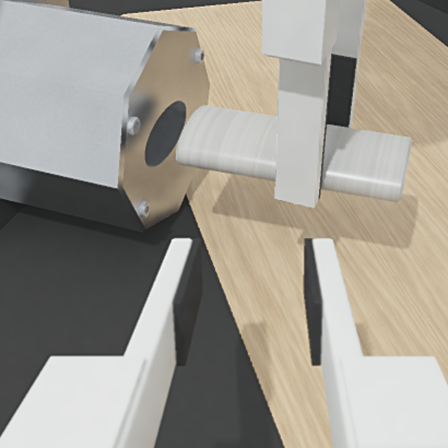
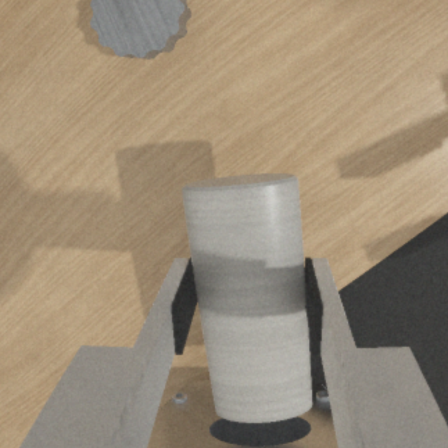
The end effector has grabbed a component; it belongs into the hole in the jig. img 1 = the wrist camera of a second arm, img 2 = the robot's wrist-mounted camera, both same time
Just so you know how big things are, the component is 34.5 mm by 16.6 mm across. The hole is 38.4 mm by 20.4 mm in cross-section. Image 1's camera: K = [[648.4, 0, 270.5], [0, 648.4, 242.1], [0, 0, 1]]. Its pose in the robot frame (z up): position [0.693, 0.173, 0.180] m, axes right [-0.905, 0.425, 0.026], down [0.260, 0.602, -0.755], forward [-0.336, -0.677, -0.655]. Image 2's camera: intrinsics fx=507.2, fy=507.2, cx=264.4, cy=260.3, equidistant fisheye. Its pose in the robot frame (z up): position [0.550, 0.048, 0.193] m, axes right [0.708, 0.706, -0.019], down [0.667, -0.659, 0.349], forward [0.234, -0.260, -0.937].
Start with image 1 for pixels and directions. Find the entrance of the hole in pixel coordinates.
(166, 133)

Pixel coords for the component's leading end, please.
(191, 134)

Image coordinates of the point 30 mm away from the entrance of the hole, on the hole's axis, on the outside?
(238, 147)

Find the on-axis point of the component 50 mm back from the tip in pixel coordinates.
(319, 155)

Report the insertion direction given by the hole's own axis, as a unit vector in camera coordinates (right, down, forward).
[-0.95, -0.22, 0.22]

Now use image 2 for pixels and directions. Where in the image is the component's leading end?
(264, 409)

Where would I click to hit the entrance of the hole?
(260, 428)

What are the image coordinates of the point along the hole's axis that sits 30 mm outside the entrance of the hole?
(256, 361)

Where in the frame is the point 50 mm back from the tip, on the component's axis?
(249, 281)

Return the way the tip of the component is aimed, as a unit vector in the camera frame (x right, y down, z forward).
[0.09, 0.93, 0.35]

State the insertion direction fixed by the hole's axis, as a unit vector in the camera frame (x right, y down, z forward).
[0.03, 0.94, 0.35]

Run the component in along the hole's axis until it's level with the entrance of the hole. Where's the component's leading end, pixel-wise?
(265, 434)

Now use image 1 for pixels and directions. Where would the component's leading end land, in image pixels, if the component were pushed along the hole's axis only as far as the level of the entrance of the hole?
(163, 128)

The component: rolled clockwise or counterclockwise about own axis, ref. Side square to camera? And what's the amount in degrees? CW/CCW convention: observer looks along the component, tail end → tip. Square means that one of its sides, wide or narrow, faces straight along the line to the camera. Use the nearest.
Counterclockwise, 34°

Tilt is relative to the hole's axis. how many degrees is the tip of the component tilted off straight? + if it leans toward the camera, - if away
+3°

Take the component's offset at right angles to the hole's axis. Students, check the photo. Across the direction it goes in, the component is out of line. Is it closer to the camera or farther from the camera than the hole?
Closer

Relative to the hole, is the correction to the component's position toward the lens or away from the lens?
Away from the lens

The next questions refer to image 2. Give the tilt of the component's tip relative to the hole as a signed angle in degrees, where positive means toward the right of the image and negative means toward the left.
+3°

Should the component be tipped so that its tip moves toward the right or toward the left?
Its tip should move toward the left.
